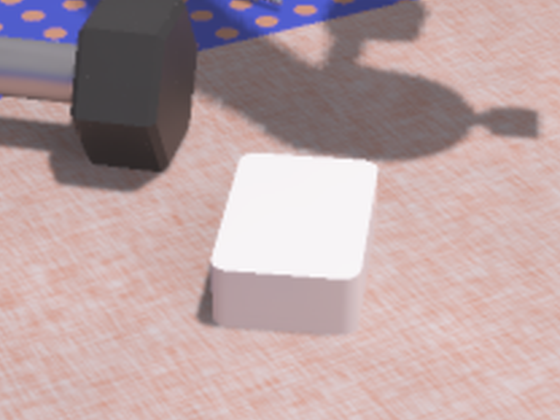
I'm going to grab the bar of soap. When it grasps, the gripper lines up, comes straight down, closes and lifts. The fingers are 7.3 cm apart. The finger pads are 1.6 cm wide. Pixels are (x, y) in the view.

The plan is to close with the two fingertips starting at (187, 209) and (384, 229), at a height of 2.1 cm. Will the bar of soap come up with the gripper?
Yes
